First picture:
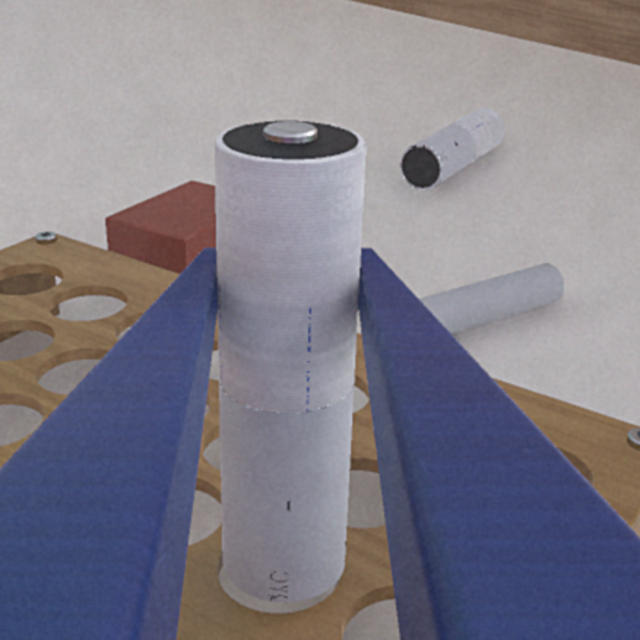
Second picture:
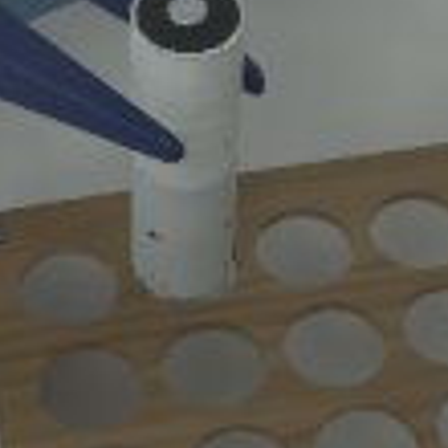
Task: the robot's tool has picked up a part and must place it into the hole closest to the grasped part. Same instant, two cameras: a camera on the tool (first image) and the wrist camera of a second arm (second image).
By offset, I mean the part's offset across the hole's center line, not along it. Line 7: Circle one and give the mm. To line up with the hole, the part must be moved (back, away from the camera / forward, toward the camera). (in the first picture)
Back, away from the camera, 1 mm

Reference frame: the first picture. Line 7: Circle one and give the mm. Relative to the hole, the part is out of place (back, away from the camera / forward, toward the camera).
Forward, toward the camera, 1 mm

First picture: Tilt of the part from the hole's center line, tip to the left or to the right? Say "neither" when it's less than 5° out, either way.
neither

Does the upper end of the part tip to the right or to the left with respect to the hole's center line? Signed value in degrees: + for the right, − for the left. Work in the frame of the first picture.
1

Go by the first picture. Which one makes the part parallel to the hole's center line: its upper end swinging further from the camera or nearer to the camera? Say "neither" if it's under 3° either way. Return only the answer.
neither
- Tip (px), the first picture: [283, 560]
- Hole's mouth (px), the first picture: [279, 566]
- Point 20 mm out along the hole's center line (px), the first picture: [278, 458]
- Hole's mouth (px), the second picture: [187, 265]
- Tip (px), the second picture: [182, 259]
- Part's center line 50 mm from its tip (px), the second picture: [186, 78]
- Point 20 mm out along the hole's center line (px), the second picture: [189, 197]
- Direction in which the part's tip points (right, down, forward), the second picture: [-0.04, 0.52, 0.85]
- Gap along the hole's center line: 2 mm
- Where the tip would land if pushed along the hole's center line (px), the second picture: [182, 265]
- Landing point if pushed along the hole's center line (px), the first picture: [283, 570]

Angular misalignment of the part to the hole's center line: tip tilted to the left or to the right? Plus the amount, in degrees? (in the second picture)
0°

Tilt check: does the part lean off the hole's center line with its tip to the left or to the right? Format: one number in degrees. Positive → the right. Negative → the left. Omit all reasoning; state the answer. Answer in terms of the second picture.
0

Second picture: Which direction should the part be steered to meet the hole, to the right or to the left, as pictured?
It should be steered to the right.

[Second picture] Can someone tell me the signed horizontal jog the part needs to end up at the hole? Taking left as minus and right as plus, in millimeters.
+1 mm
